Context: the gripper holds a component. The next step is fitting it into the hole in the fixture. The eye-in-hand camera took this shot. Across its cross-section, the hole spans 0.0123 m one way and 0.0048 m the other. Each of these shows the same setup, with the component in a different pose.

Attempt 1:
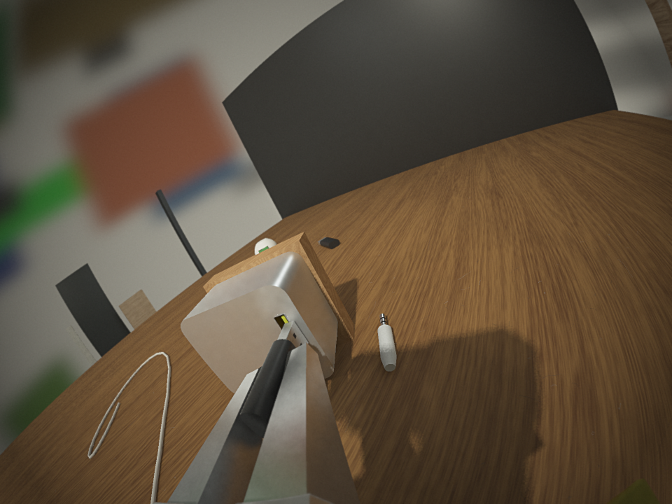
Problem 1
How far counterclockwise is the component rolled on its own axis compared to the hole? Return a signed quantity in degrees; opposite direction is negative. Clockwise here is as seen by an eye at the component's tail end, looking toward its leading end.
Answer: 1
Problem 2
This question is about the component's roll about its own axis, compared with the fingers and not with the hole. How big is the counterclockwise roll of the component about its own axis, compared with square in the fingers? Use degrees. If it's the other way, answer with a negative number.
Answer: -9
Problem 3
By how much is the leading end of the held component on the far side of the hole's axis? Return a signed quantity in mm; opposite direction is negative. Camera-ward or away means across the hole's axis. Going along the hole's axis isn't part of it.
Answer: 0.8
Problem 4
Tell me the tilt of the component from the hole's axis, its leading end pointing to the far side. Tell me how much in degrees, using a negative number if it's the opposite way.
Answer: -3

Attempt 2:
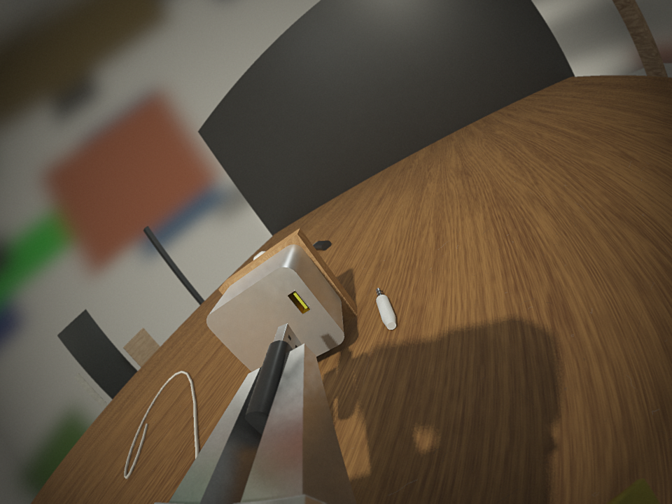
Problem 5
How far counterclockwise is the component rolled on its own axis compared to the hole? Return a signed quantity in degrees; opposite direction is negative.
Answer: -7
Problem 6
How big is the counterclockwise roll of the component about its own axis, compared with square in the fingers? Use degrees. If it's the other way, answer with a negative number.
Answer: -9
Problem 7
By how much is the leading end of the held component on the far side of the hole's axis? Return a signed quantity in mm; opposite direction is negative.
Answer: 2.6
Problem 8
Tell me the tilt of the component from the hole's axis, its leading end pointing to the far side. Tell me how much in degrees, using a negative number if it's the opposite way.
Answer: -1
